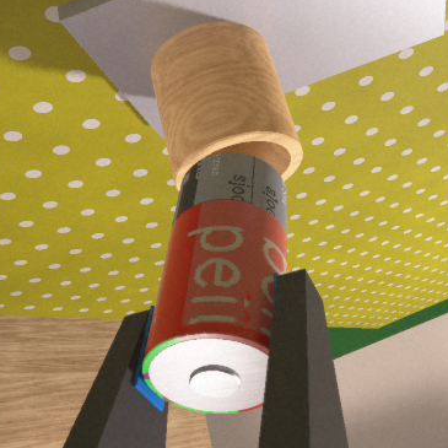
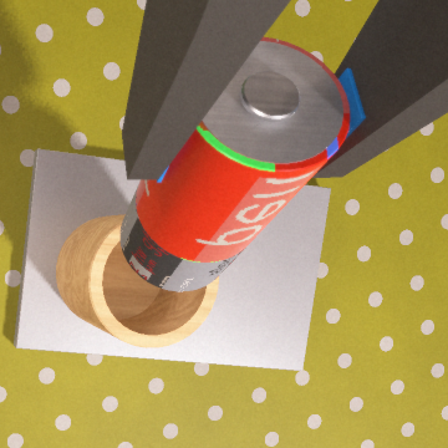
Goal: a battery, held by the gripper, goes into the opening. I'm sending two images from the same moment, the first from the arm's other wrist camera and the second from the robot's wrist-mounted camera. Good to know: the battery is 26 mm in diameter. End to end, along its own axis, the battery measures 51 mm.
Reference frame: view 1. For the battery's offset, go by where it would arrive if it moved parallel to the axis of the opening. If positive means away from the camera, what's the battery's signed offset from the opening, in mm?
-9.9 mm
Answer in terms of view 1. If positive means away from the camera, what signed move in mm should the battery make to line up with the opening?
+9.9 mm
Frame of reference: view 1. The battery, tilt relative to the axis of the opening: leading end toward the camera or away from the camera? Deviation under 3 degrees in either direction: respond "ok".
away
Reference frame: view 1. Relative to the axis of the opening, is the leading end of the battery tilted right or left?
right
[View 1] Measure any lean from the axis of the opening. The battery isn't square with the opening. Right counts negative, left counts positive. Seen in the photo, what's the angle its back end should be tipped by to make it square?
-13°
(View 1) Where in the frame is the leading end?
(233, 194)
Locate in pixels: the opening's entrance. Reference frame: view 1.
(240, 171)
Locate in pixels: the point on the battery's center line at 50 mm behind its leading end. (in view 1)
(215, 378)
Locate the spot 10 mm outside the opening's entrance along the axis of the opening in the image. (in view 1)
(249, 203)
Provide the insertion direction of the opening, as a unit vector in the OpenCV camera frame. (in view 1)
[-0.26, -0.86, 0.43]
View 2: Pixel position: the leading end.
(174, 241)
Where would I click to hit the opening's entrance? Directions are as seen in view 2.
(155, 280)
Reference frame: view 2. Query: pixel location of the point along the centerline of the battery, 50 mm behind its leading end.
(268, 98)
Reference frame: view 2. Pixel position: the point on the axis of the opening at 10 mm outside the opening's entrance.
(171, 284)
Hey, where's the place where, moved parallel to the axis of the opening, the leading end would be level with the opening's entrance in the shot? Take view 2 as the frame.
(155, 240)
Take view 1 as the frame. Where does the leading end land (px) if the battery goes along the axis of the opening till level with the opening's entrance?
(223, 156)
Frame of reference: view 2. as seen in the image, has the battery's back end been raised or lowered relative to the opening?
it's been raised.
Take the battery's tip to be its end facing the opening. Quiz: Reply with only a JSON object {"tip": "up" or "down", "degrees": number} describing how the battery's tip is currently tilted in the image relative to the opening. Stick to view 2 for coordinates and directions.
{"tip": "down", "degrees": 26}
